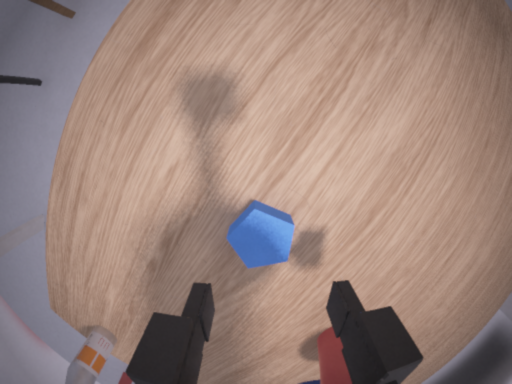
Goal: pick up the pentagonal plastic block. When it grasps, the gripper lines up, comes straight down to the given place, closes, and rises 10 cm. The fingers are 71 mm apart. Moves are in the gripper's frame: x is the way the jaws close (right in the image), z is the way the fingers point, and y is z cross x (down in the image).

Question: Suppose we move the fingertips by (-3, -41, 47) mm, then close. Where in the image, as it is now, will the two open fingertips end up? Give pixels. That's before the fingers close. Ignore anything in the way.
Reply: (216, 207) and (315, 207)

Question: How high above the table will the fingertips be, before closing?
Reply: 13 mm

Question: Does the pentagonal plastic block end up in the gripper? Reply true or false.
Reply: true
